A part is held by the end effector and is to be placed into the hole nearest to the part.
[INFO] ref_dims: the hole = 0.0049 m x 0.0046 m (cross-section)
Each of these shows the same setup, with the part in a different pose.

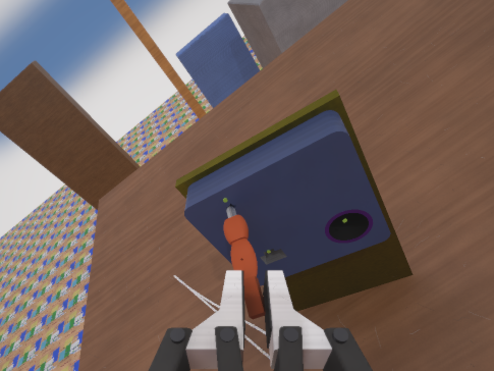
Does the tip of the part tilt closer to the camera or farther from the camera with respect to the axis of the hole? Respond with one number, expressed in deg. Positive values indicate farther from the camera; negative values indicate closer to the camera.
-14.2
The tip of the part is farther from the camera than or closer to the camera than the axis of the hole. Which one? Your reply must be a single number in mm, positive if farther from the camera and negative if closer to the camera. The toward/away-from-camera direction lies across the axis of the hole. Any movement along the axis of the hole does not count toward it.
-2
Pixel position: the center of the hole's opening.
(231, 207)
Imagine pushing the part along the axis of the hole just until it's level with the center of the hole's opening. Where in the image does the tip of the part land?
(230, 204)

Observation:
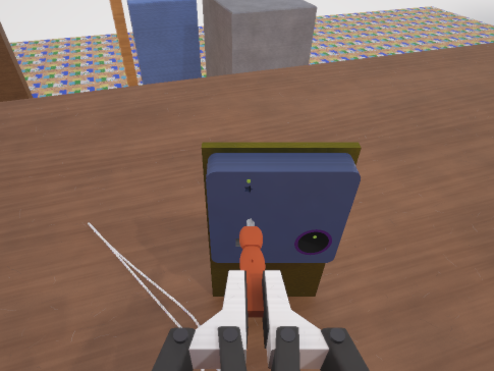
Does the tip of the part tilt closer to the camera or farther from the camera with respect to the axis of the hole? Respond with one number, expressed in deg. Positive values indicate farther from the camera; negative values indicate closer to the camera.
0.0
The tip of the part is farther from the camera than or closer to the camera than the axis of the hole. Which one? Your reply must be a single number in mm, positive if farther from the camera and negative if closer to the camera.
0
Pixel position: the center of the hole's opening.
(248, 189)
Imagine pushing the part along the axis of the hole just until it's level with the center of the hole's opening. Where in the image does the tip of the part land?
(248, 189)

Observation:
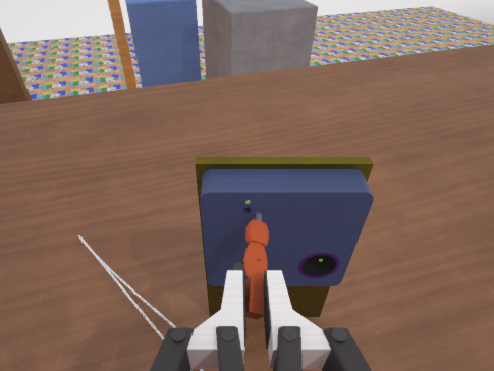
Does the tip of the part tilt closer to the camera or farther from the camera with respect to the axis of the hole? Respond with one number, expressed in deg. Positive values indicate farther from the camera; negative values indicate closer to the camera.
-6.0
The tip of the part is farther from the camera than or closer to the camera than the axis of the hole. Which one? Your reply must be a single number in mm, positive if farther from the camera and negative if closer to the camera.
+1
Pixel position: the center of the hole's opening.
(247, 210)
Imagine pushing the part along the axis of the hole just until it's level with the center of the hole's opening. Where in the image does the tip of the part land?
(258, 210)

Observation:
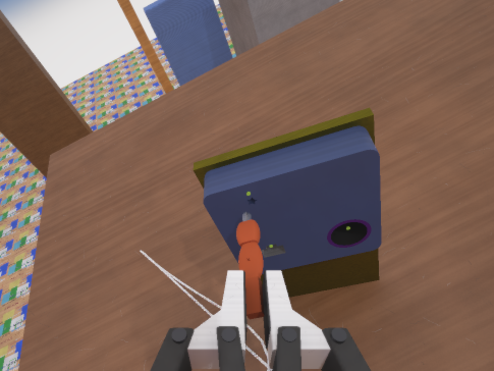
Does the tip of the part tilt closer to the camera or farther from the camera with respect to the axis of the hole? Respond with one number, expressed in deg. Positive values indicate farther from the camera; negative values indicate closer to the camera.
-3.0
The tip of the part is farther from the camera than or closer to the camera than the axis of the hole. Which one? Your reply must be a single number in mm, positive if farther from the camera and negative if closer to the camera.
+2
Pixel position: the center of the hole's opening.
(251, 201)
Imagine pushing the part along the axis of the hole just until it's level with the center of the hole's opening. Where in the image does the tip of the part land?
(245, 205)
